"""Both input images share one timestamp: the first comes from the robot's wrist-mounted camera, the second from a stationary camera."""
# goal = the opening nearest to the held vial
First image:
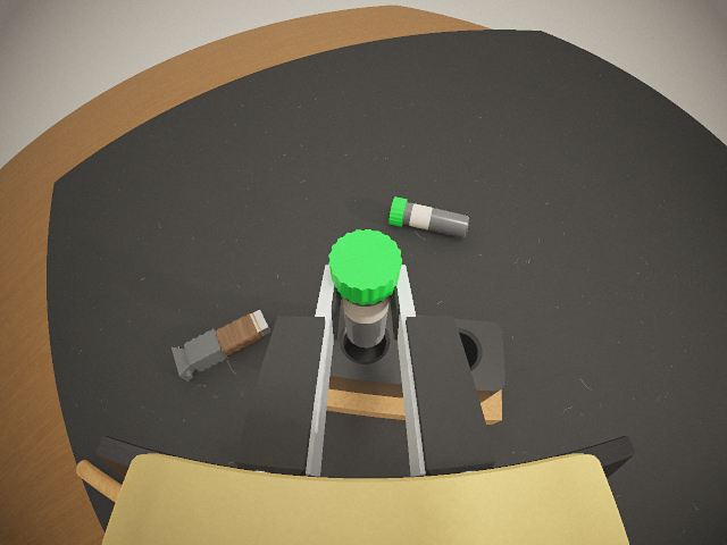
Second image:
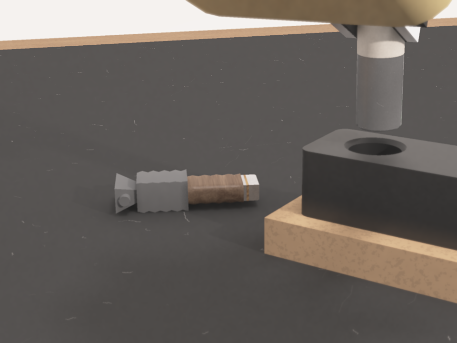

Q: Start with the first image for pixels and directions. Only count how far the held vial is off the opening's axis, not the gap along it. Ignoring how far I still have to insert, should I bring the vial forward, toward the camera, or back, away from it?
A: I should bring it forward.

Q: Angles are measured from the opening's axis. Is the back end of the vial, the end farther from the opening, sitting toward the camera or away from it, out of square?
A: Toward the camera

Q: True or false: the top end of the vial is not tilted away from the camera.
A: True

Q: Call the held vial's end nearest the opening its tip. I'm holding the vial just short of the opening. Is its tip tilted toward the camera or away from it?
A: Away from the camera.
